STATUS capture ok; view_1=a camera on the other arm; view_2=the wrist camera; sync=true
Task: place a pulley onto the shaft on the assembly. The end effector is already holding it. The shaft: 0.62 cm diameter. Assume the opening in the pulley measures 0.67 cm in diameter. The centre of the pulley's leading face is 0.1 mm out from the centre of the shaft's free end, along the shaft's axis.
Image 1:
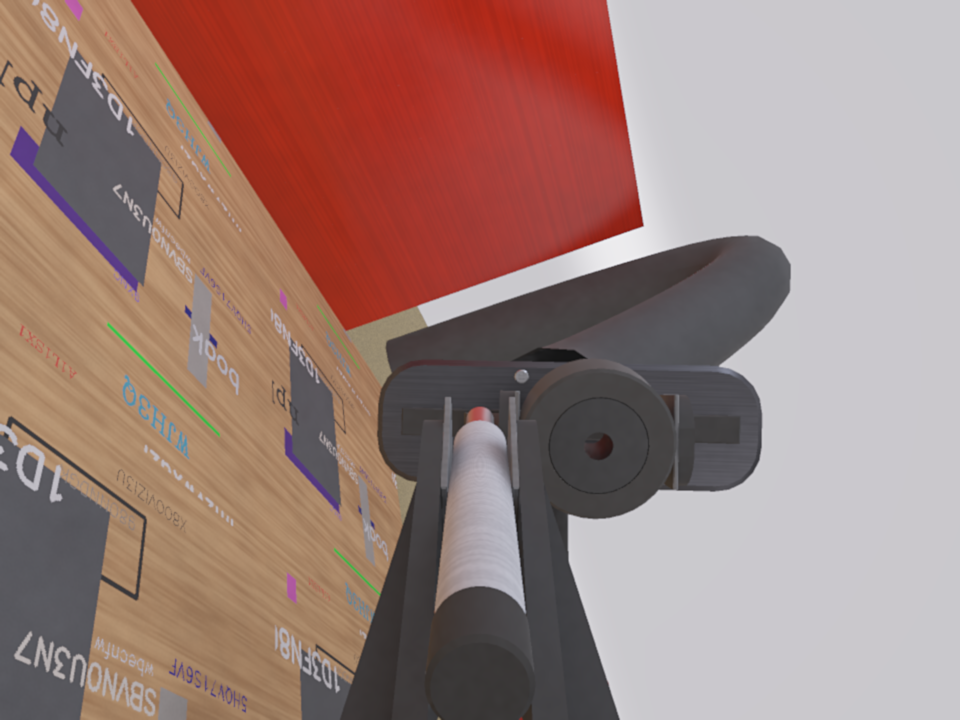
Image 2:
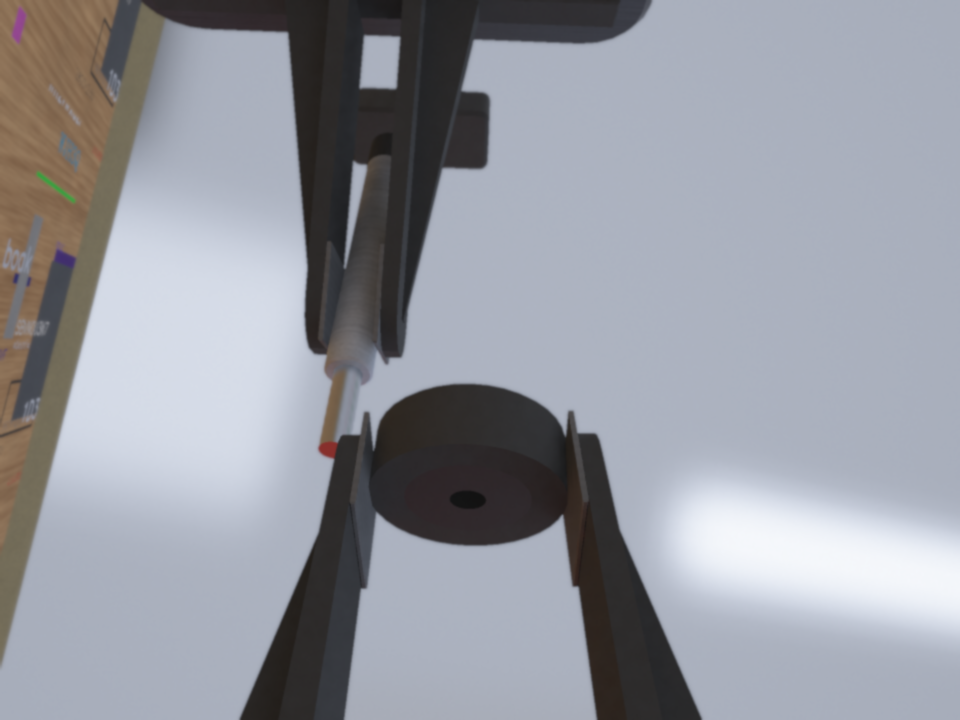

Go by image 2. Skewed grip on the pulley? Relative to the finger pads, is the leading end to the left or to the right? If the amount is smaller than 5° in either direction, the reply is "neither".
neither
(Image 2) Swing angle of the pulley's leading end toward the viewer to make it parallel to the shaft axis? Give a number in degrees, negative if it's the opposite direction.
0
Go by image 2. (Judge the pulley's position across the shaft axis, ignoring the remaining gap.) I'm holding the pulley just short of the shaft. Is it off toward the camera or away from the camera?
It's off toward the camera.
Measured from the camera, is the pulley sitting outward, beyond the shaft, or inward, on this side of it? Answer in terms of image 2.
Inward
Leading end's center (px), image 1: (598, 446)
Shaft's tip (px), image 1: (480, 420)
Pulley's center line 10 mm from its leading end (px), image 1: (592, 434)
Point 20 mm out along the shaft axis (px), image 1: (480, 400)
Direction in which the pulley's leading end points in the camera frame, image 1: [0.00, 0.18, -0.98]
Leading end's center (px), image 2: (471, 439)
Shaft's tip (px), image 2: (333, 450)
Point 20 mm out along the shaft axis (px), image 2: (316, 541)
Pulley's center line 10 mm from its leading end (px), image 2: (468, 483)
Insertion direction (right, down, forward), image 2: [0.04, -0.76, 0.65]
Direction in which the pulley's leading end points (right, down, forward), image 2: [0.04, -0.76, 0.65]
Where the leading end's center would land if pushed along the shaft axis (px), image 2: (471, 438)
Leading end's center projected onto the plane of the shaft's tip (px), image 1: (598, 446)
